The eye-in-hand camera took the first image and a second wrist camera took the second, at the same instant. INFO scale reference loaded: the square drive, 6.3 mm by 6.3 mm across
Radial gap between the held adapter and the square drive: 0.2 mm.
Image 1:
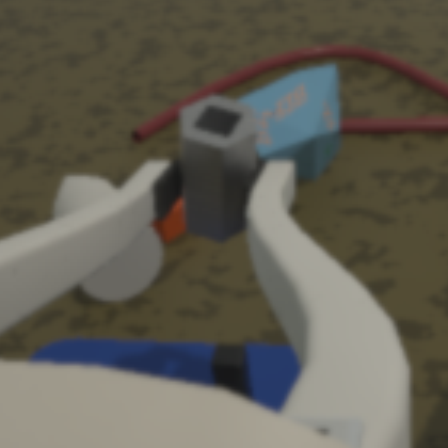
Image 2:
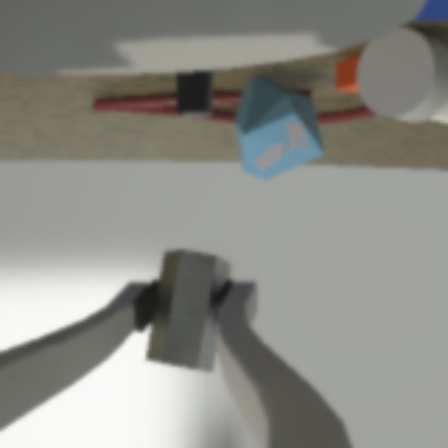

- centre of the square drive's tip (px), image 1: [228, 352]
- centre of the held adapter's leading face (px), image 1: [217, 216]
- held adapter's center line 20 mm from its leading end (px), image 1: [218, 133]
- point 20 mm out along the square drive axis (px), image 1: [215, 268]
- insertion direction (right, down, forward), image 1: [0.00, 0.88, 0.48]
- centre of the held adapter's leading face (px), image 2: [198, 256]
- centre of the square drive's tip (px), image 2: [194, 115]
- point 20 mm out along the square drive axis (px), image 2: [194, 216]
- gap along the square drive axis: 0.0281 m
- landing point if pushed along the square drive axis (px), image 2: [198, 118]
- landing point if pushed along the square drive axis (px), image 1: [233, 335]
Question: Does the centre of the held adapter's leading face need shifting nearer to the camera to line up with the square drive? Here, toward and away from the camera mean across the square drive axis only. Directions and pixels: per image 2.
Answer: yes
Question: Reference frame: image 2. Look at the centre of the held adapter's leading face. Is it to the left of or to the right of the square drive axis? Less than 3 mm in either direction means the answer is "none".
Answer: none
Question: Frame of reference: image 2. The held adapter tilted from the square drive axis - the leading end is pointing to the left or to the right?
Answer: right
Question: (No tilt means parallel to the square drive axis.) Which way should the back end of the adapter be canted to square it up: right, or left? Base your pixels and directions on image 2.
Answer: It should be canted right.
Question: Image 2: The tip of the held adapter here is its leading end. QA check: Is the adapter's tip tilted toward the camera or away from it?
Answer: The tip is tilted 11° away from the camera.
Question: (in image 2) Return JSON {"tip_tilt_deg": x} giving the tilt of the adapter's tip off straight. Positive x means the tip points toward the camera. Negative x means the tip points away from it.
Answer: {"tip_tilt_deg": -11}
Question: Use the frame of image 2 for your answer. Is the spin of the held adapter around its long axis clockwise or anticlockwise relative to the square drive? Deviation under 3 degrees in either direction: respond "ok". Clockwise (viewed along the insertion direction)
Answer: clockwise
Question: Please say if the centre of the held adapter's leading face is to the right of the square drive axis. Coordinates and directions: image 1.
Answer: yes
